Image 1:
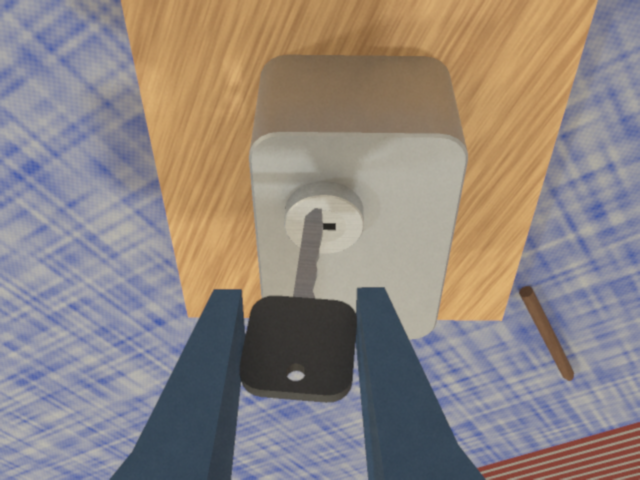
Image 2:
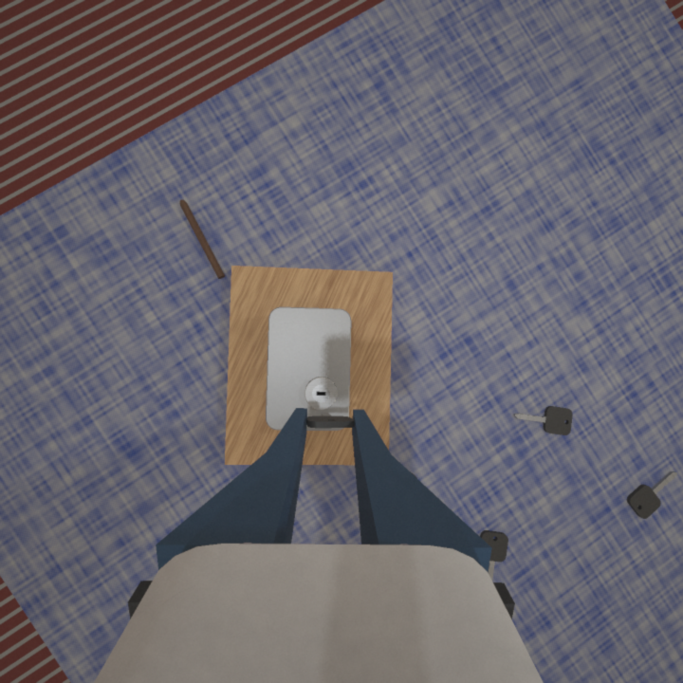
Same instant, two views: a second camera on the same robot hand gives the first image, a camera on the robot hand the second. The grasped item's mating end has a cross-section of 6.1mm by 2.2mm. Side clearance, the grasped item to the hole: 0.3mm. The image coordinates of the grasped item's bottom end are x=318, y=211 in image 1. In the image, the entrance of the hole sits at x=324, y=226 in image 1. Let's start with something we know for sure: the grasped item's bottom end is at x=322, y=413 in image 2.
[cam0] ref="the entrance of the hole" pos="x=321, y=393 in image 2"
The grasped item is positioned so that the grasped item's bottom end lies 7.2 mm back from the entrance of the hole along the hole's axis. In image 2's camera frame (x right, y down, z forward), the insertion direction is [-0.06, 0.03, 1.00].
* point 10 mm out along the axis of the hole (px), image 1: x=323, y=252
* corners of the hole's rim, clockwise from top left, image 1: x=312, y=222, x=336, y=223, x=336, y=230, x=312, y=229
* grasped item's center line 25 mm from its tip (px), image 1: x=307, y=290
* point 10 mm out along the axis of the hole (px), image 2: x=321, y=395
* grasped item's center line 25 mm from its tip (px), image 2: x=326, y=418
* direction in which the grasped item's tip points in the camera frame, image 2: [-0.15, 0.12, 0.98]
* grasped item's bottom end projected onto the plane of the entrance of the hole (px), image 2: x=322, y=411
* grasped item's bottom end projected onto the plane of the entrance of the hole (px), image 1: x=318, y=192
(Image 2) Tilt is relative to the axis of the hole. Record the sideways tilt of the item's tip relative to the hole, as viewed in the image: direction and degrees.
Left, 5°
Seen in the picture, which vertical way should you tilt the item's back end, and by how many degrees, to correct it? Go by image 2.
Down, 5°
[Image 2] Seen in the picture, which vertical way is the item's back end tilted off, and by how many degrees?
Up, 5°
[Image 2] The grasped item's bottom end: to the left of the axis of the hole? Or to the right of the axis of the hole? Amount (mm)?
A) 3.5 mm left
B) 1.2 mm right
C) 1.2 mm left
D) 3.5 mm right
B
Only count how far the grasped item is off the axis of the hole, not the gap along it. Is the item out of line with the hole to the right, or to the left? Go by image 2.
right
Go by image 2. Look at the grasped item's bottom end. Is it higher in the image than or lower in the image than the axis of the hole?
lower
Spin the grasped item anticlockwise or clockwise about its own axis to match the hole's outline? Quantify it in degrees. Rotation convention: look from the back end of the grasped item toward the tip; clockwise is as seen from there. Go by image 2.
0°
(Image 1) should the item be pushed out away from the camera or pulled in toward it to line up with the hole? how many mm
pushed out away from the camera, 12.1 mm
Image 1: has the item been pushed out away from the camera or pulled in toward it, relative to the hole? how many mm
pulled in toward the camera, 12.1 mm
